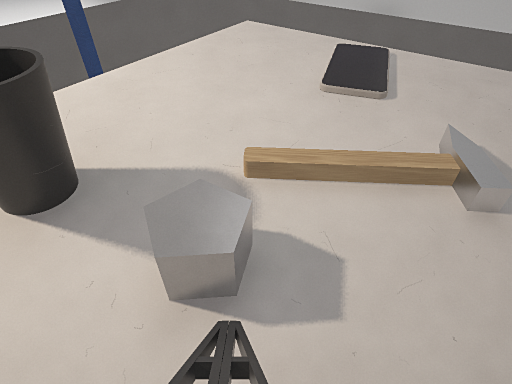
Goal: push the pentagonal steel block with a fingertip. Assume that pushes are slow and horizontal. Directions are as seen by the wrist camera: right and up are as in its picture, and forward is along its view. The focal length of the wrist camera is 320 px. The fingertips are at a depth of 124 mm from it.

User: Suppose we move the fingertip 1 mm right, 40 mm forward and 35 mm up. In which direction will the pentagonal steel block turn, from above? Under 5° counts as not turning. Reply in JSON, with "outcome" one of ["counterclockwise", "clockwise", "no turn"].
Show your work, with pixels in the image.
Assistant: The push goes from [229, 325] to [238, 224].
In the image, it goes mostly up.
The center of mass is at [201, 239]. Projected to the push's height, it's at [198, 223].
The push's line passes right of the center of mass.
Pushing up, right of the center of mass, turns it counterclockwise.
Answer: {"outcome": "counterclockwise"}
